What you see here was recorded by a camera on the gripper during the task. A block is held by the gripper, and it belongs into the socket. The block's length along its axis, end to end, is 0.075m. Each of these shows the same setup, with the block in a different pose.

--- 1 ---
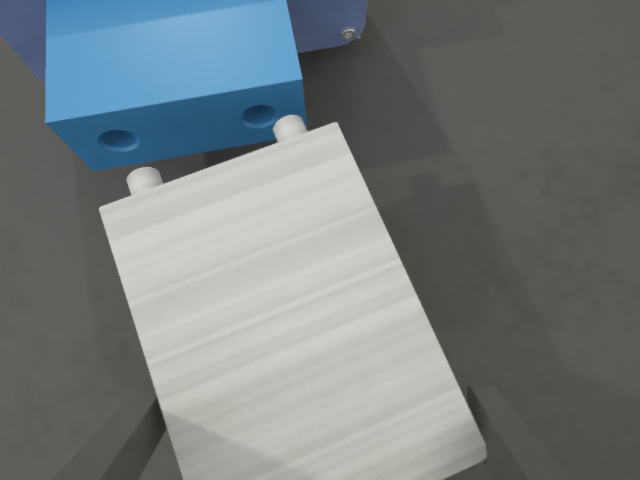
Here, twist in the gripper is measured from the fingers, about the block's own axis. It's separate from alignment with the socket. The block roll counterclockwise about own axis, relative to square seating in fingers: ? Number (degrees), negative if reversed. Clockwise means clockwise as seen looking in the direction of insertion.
-2

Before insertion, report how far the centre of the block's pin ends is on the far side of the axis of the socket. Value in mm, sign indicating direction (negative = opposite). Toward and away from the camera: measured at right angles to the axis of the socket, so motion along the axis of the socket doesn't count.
-6.0

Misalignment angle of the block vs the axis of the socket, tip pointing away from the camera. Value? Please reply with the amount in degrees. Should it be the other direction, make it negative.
-3

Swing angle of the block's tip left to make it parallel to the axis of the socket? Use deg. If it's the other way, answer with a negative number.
-13

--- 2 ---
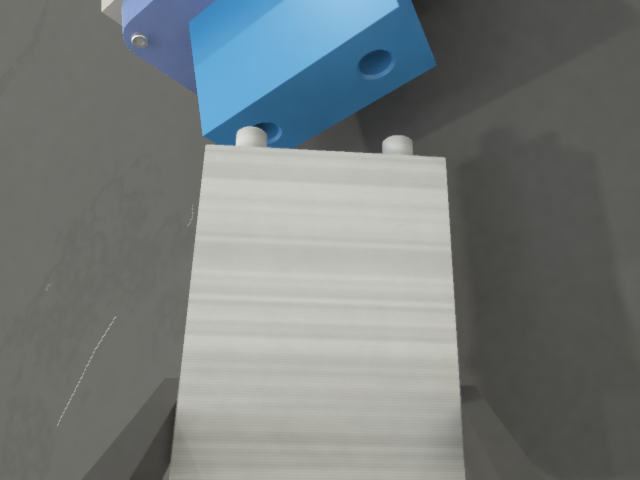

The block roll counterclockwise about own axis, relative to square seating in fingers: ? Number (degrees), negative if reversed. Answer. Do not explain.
-4

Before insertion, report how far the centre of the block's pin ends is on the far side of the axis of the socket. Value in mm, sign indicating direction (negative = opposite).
-2.4

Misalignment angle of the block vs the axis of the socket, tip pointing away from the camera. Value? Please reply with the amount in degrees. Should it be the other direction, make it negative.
-4

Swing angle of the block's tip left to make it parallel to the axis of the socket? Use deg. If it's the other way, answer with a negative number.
14

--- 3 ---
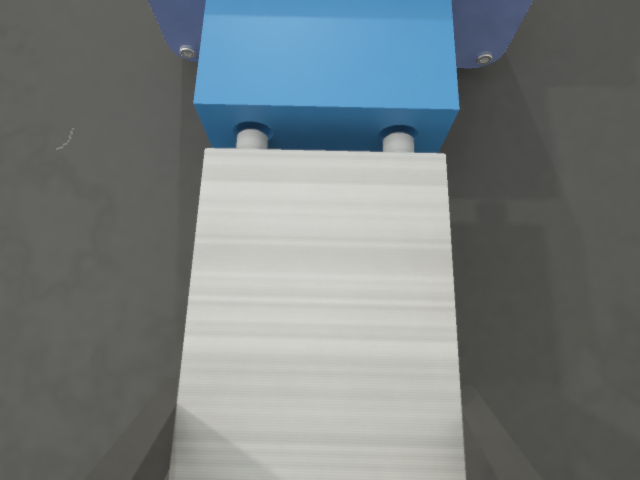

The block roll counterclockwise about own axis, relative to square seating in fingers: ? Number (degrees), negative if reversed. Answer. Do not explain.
0

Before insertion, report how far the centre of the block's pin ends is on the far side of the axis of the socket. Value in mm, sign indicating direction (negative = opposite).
0.0

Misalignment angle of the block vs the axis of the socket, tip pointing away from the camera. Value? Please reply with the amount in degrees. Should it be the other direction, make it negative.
0

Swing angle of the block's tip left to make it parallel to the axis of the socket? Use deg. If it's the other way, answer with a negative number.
0

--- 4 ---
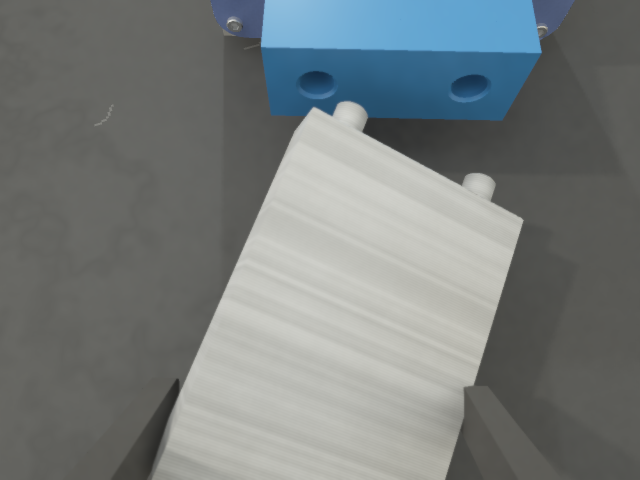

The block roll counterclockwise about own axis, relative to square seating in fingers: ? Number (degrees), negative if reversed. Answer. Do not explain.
-19

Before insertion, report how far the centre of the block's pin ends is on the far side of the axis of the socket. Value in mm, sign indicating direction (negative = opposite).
5.7

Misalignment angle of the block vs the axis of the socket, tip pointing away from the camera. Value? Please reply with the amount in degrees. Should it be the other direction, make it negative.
-4

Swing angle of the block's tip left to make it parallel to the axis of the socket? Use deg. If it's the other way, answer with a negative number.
21

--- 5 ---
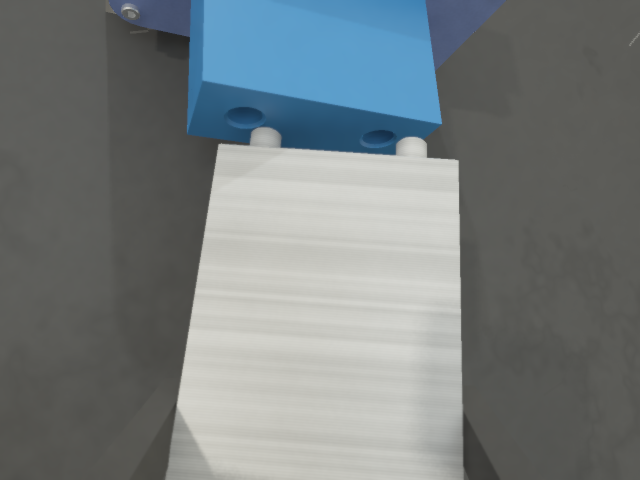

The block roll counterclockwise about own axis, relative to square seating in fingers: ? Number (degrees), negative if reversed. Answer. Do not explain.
0

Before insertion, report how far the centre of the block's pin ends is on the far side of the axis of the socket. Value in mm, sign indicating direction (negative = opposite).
-0.8

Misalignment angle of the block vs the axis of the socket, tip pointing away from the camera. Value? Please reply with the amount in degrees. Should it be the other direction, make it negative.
2

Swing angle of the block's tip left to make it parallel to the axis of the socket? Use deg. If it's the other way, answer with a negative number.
7

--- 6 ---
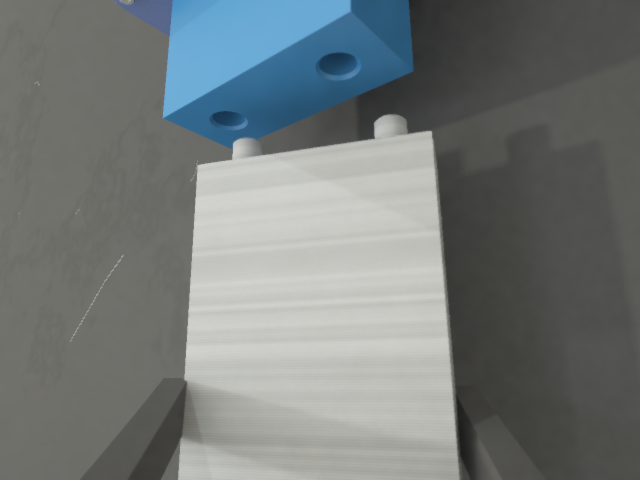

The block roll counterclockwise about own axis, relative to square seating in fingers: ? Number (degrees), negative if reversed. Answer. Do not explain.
17

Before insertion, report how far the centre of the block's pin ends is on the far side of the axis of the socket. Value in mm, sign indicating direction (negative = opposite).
2.7

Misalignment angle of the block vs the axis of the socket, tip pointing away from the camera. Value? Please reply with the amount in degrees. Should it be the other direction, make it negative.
0

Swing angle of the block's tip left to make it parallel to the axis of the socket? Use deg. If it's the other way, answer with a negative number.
0

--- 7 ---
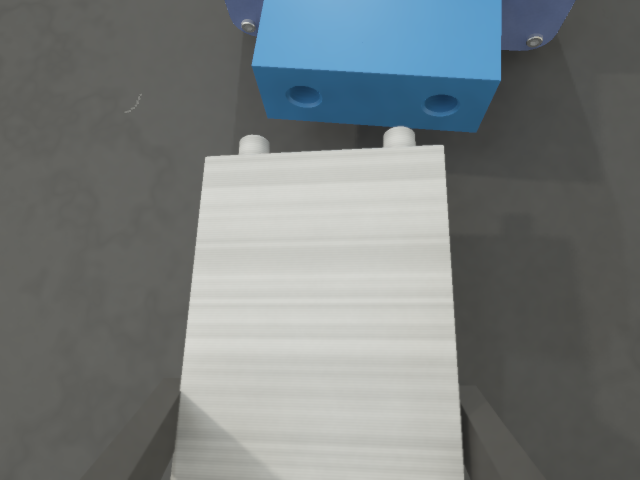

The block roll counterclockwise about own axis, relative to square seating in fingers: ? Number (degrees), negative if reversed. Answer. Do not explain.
8

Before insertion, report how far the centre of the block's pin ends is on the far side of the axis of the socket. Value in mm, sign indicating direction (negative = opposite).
-3.8

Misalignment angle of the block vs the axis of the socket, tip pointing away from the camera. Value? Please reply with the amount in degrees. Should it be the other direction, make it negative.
1

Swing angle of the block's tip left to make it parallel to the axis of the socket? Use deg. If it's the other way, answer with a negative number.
-5

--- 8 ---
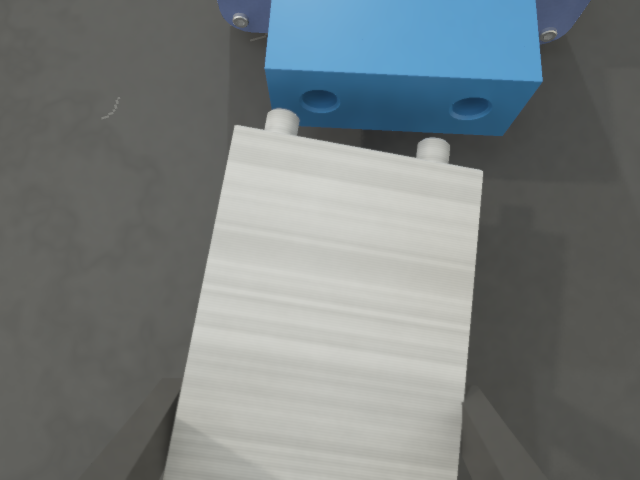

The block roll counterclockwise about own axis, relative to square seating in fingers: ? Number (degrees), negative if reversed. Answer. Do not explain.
-6

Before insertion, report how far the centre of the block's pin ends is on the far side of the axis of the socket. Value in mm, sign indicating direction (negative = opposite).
-1.1

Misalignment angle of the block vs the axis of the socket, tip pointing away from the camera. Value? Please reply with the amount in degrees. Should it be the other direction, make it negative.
-4

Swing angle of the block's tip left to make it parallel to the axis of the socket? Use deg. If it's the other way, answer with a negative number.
6
